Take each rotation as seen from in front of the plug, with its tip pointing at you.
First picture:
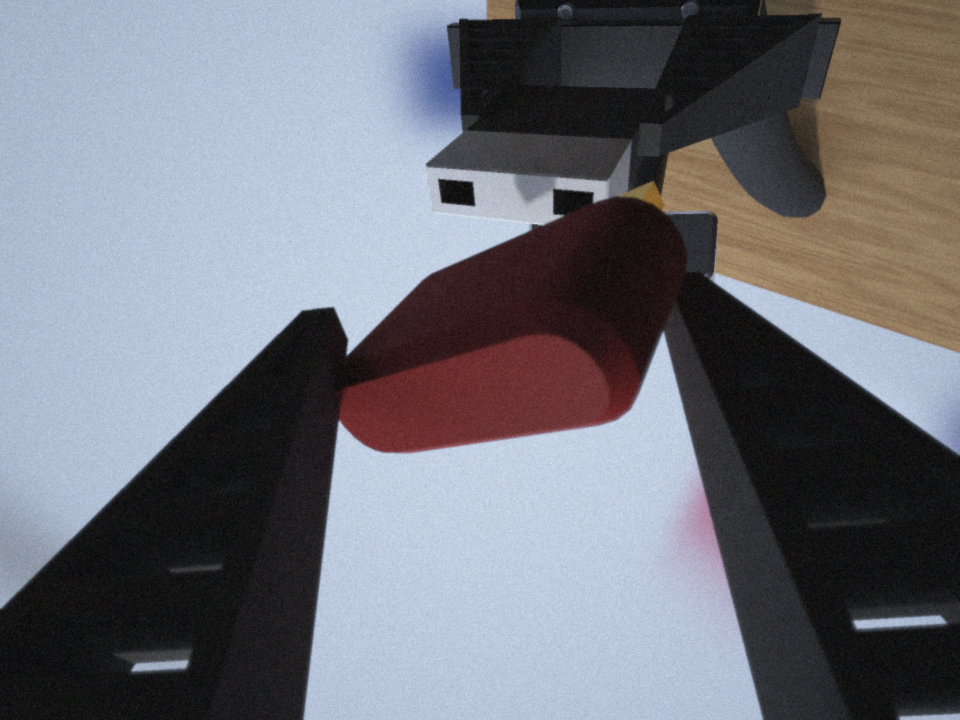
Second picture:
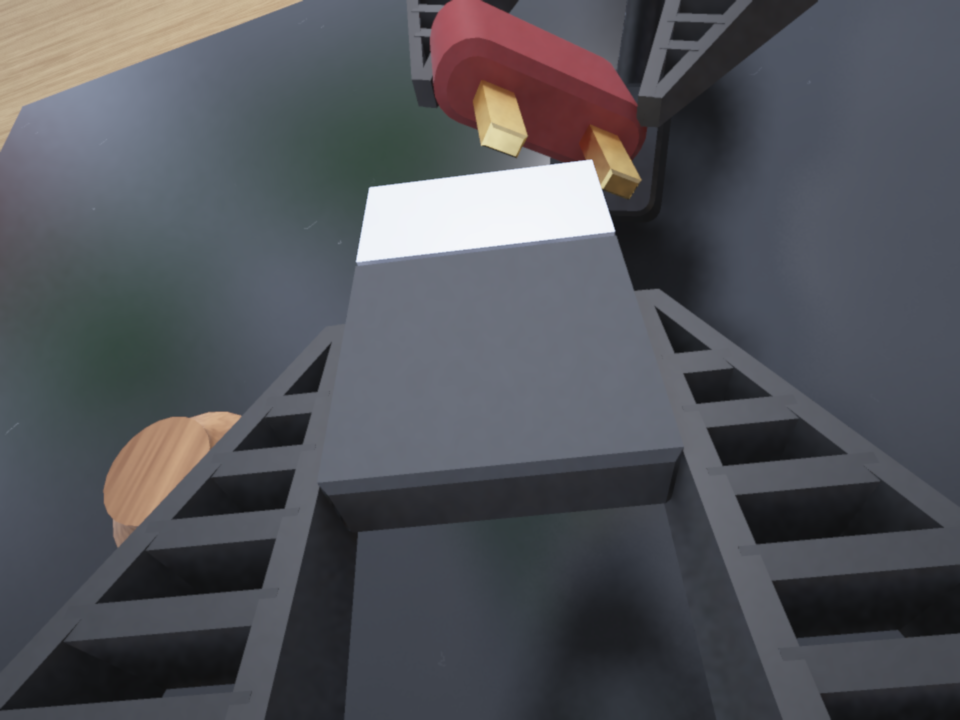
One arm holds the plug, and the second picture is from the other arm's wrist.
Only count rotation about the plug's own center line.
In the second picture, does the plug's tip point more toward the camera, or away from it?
Toward

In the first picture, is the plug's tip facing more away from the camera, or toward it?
Away

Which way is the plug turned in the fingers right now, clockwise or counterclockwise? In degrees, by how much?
Clockwise, 28°
